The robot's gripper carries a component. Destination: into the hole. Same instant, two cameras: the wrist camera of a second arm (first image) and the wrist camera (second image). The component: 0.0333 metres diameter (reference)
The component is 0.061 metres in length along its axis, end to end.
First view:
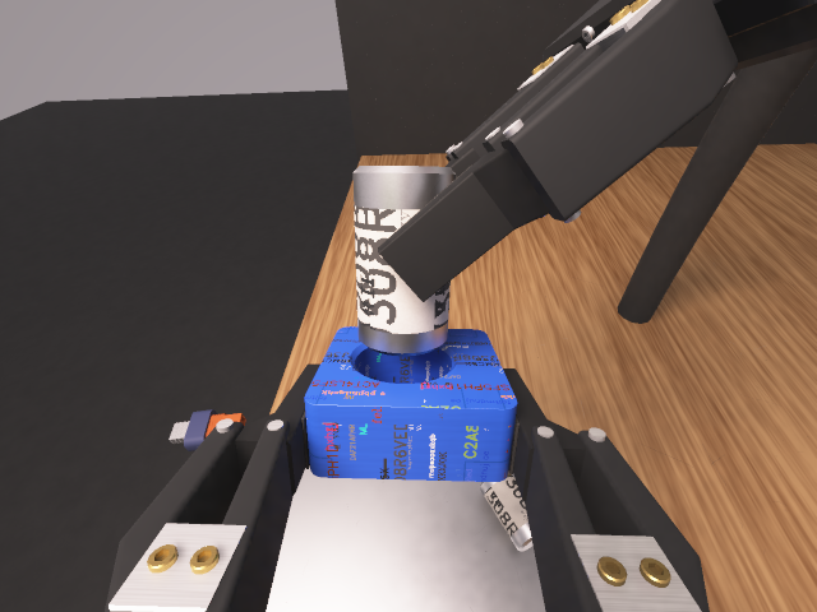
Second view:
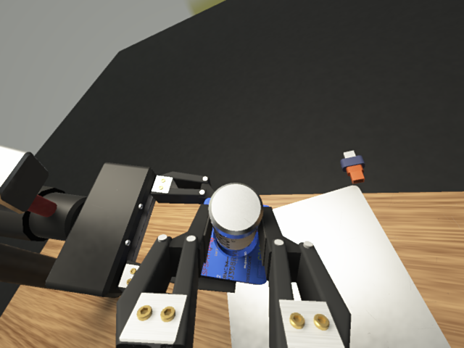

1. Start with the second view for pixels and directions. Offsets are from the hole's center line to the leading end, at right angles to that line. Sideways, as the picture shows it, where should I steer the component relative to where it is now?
Further right

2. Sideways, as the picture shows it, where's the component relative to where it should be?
Too far left

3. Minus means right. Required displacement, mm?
-1.4 mm
